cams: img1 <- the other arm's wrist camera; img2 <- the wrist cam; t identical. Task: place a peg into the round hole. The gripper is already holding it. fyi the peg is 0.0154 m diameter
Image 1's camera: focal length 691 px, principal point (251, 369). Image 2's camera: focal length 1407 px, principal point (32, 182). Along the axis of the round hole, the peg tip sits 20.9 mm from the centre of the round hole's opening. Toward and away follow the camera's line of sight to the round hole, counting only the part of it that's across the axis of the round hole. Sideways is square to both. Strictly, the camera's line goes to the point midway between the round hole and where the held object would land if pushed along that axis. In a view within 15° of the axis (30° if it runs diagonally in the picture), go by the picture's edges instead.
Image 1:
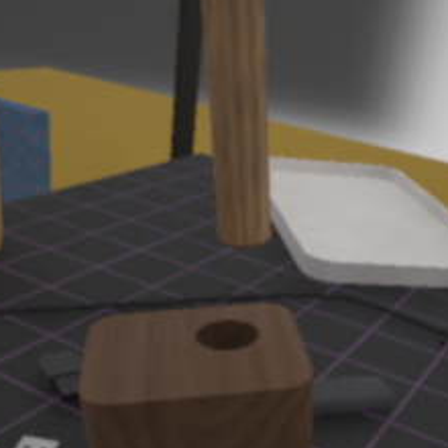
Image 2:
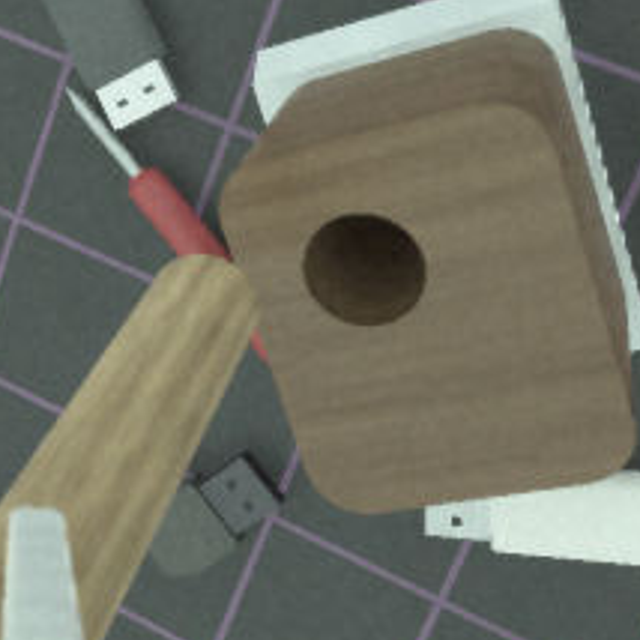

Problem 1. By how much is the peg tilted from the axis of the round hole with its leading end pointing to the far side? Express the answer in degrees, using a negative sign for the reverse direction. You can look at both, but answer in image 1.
0
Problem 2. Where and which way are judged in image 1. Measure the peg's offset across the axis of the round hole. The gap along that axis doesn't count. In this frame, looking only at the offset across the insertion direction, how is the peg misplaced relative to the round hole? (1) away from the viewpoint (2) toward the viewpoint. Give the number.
1
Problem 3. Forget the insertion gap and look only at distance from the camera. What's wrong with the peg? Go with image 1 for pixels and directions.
Too far from the camera.
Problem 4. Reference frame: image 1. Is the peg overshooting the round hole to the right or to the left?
right
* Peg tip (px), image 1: (245, 242)
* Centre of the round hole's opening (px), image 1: (227, 334)
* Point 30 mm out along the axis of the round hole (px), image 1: (221, 234)
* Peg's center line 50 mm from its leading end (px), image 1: (235, 56)
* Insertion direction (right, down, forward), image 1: [0.03, 0.85, 0.52]
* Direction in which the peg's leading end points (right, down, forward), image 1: [0.05, 0.85, 0.52]
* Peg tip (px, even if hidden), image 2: (207, 299)
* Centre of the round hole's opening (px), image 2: (363, 270)
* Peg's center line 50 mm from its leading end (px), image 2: (100, 482)
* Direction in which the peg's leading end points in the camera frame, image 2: [0.34, -0.33, 0.88]
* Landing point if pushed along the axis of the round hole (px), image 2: (240, 247)
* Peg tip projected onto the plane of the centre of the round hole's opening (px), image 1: (247, 306)
